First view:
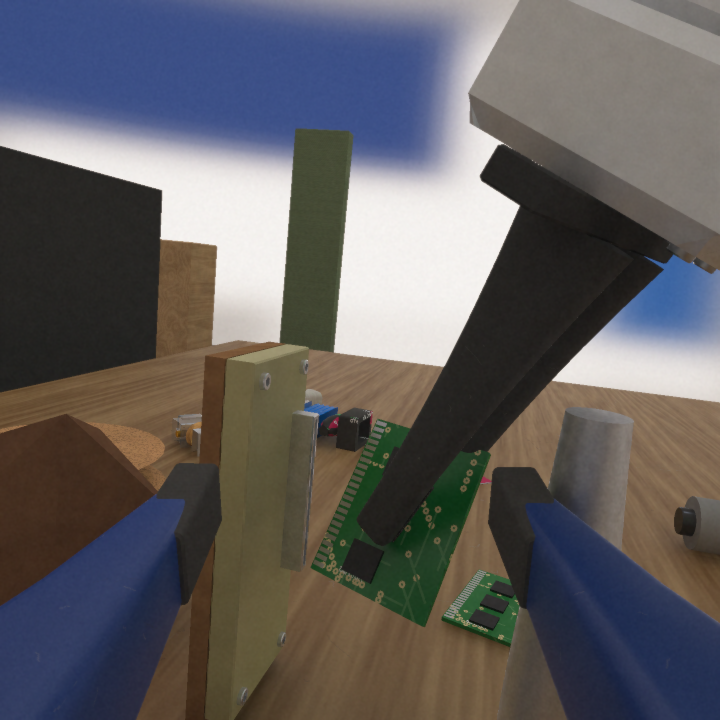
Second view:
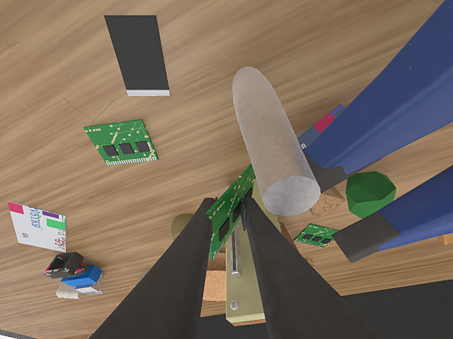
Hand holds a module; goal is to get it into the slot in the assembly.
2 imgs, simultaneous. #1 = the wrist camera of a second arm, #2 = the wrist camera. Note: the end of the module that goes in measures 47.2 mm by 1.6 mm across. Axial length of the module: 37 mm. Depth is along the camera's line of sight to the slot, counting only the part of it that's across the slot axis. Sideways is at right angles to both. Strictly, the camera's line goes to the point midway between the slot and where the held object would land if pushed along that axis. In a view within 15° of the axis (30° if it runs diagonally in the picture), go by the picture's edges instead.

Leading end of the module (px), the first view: (345, 491)
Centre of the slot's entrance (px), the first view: (310, 493)
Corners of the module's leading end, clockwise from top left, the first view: (376, 419), (378, 421), (313, 567), (310, 566)
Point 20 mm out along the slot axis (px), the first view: (372, 506)
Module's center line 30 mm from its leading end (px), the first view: (434, 526)
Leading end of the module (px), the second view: (233, 229)
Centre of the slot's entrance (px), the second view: (233, 234)
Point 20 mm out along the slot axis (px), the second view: (222, 216)
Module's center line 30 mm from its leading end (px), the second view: (234, 193)
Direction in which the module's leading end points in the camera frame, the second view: [0.00, 0.81, 0.59]
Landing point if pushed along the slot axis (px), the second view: (239, 239)
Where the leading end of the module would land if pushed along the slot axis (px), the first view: (306, 483)
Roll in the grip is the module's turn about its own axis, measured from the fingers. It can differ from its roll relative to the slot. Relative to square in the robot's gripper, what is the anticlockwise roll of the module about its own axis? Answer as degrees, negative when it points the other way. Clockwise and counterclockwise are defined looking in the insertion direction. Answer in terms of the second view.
-32
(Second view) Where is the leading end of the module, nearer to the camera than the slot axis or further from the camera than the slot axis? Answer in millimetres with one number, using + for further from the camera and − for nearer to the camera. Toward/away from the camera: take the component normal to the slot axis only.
-6
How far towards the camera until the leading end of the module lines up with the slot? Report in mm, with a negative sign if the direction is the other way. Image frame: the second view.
-6
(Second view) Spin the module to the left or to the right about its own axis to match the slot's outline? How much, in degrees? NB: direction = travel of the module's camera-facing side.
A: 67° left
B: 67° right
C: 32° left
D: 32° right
D
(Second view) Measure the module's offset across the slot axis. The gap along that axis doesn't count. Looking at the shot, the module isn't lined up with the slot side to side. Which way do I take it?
Left
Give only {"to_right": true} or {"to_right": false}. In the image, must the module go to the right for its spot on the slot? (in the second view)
{"to_right": false}
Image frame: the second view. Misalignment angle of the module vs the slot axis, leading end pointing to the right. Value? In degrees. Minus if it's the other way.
-20
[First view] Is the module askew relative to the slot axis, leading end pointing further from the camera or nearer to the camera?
Further
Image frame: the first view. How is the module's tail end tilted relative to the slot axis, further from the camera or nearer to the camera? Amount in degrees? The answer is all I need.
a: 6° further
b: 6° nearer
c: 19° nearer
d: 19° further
c
